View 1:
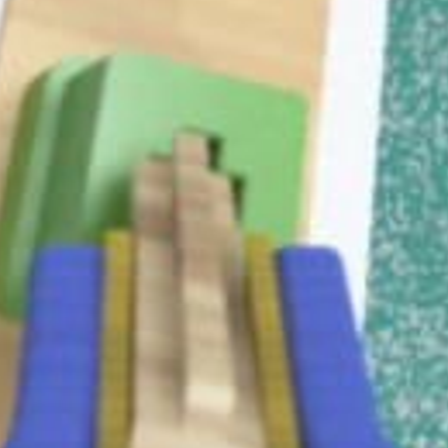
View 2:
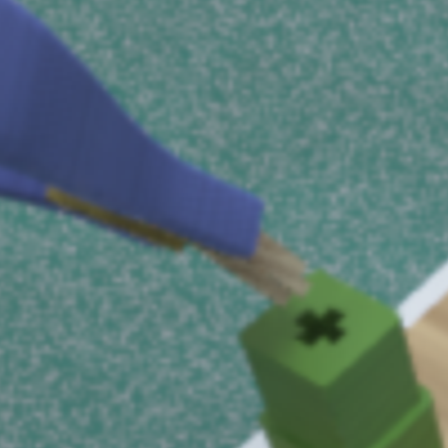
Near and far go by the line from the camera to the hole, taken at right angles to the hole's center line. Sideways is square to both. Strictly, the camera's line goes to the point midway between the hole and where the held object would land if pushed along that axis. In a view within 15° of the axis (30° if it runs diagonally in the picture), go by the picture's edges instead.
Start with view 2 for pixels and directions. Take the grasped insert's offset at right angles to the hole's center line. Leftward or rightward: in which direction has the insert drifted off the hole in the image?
Leftward
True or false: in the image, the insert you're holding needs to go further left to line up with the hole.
False
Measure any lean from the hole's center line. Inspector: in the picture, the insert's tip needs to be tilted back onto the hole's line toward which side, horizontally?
Left
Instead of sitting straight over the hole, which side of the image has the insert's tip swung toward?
Right
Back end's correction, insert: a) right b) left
a
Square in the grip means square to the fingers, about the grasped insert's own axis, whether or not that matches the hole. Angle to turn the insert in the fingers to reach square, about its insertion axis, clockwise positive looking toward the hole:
-13°
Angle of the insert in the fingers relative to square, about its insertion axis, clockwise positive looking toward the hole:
+13°
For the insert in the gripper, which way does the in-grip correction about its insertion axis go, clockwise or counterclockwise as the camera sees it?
counterclockwise
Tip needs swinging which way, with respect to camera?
Toward the camera.
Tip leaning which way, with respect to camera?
Away from the camera.
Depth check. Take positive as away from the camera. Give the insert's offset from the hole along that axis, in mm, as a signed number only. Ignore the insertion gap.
+3
